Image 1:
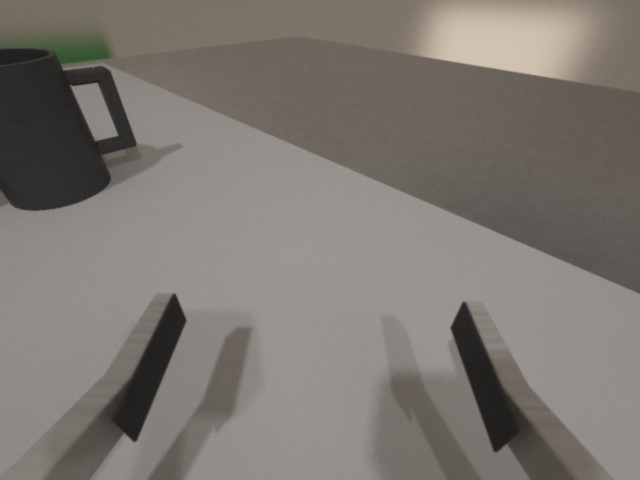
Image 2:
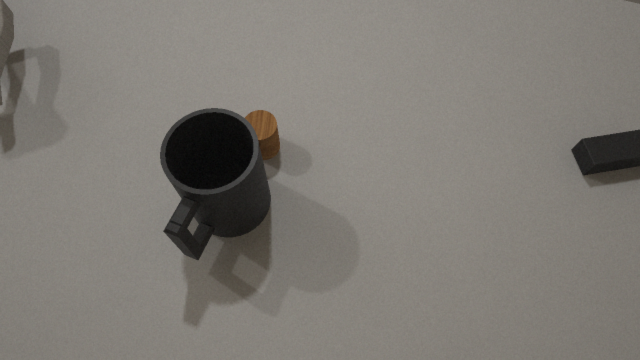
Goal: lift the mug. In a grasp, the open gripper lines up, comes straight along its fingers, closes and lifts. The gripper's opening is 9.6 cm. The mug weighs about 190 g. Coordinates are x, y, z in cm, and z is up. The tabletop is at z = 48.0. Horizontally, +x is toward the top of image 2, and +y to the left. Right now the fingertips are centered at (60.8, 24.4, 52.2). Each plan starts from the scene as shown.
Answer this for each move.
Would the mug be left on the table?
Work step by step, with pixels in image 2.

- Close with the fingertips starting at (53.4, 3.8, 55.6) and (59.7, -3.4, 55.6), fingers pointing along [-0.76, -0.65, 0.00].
Open fingertips: (150, 186) and (259, 111)
Their height above the table: 7.6 cm
Way in: clear.
The fingers overlap it by 2.3 cm from their tips.
Width at the pads: 6.2 cm
Once gripped, the pads press on it about 20° from head-on.
Weight: about 190 g
Center of mass: (219, 187)
The pads can hold that.
Answer: No.

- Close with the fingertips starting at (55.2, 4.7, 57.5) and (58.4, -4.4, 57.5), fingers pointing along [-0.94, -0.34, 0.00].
Open fingertips: (133, 150) and (268, 110)
Their height above the table: 9.5 cm
Way in: clear.
The fingers overlap it by 2.0 cm from their tips.
Width at the pads: 6.0 cm
Once gripped, the pads press on it about 20° from head-on.
Weight: about 190 g
Center of mass: (219, 187)
The pads can hold that.
Answer: No.
